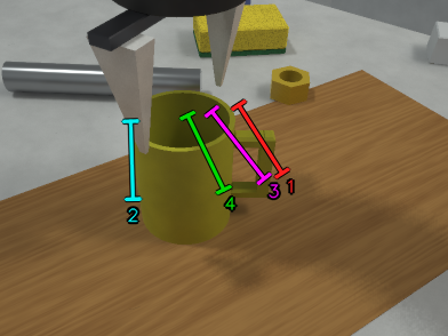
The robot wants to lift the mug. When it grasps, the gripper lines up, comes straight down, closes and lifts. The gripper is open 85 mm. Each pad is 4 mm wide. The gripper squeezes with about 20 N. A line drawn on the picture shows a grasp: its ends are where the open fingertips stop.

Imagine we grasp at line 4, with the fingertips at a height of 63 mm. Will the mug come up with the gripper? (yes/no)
yes
